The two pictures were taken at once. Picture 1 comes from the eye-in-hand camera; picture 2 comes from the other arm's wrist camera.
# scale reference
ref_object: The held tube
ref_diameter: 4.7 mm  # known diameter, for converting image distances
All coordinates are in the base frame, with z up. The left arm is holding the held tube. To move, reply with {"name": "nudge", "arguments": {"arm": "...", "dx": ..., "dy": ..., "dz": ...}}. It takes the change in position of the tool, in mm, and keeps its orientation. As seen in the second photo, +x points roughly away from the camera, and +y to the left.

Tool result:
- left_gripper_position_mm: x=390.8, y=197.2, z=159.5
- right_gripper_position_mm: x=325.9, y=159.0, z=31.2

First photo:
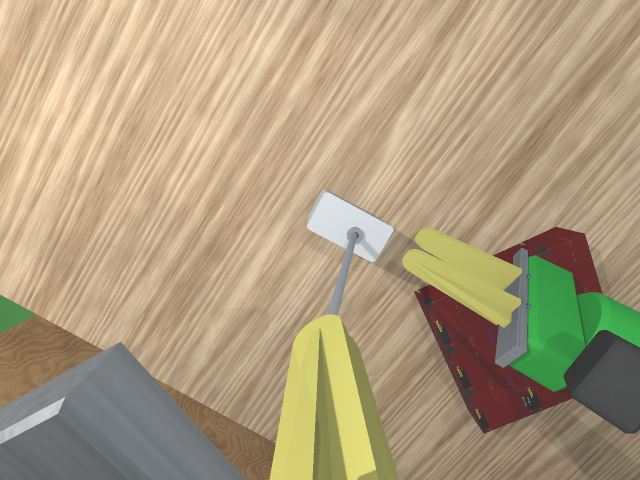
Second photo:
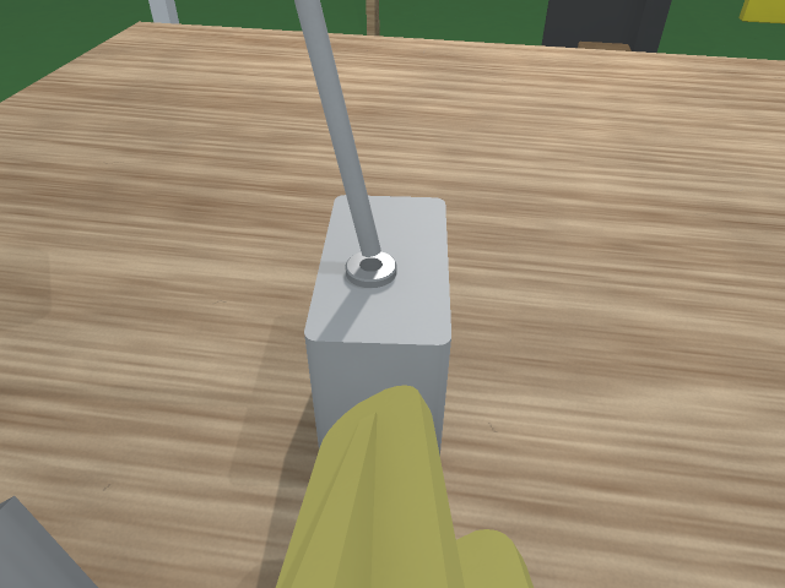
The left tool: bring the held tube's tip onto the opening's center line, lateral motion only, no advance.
{"name": "nudge", "arguments": {"arm": "left", "dx": -1.5, "dy": 0.0, "dz": 0.0}}
